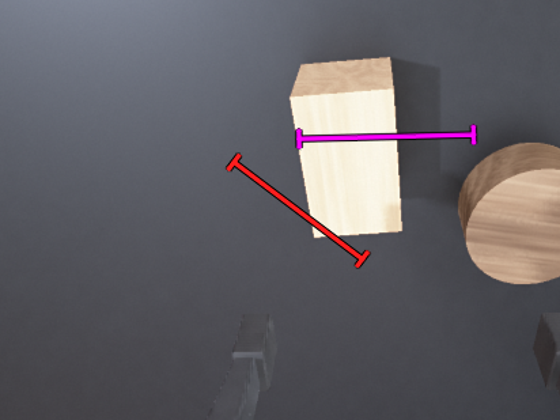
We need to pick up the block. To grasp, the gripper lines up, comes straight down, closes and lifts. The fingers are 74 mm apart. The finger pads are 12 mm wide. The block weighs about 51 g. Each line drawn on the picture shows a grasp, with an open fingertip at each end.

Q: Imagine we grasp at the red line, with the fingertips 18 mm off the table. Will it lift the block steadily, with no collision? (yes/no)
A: no
